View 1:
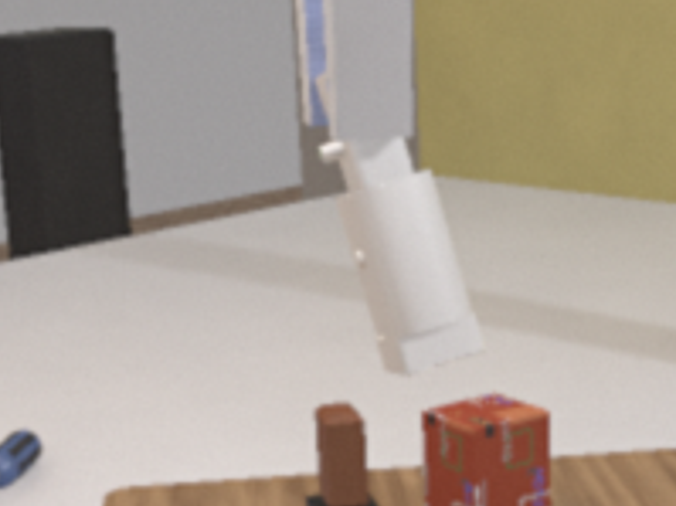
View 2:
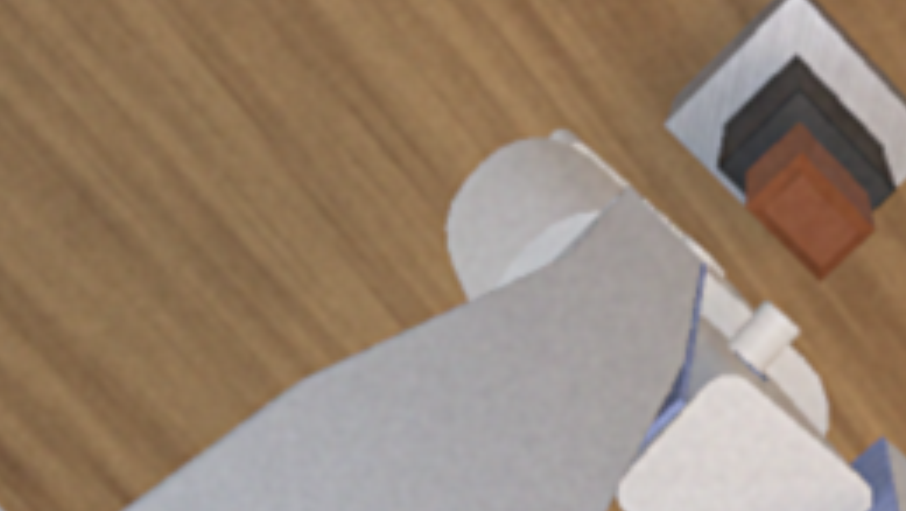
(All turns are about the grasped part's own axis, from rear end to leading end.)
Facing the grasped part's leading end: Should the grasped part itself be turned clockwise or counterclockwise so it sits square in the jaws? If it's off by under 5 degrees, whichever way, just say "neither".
neither
